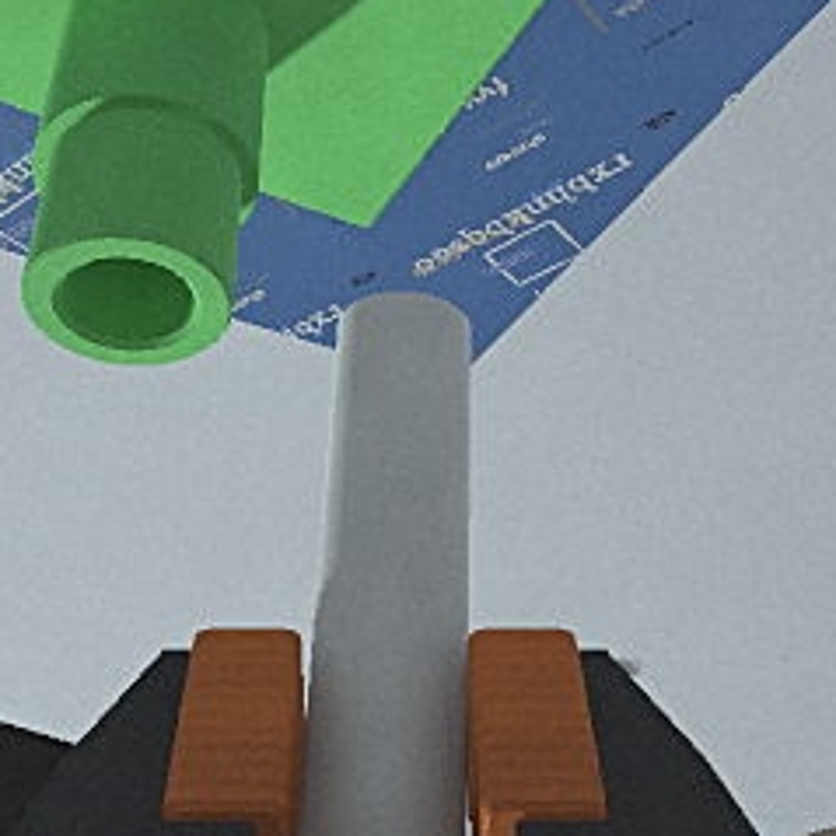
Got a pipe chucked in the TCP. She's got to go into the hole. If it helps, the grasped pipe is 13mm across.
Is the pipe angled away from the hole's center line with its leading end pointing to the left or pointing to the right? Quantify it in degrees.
right, 3°
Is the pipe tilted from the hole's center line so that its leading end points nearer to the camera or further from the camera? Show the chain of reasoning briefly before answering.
Leading end at (404, 328)
30 mm back along its center line: (390, 633)
If it were straight, that would be at (417, 620)
The difference has a component of 16.6 px further from the camera
At about 5.47 px/mm, that's 16.6 / 5.47 = 3.0 mm
Its rear end leans asin(3.0 / 30) = 6° that way, so its leading end points nearer to the camera
Final answer: nearer
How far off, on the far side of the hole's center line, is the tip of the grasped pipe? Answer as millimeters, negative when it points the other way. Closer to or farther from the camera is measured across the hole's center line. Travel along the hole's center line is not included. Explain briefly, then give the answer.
Leading end at (404, 328), hole at (127, 306)
Gap along the axis ≈ 11.2 mm
Pushed straight in, it lands at (400, 243)
Its miss has a component of 77.4 px nearer to the camera
Scale that way ≈ 6.07 px/mm
Offset = 77.4 / 6.07 = 12.8 mm
Final answer: -12.8
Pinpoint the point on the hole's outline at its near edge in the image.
(124, 262)
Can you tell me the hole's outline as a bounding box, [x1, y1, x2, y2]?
[59, 262, 194, 346]
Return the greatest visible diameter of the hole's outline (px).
136 px
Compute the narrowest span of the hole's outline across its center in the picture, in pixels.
83 px
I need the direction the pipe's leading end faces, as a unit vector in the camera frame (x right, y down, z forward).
[0.05, -0.80, 0.59]
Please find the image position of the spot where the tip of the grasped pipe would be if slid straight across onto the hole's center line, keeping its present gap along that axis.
(114, 391)
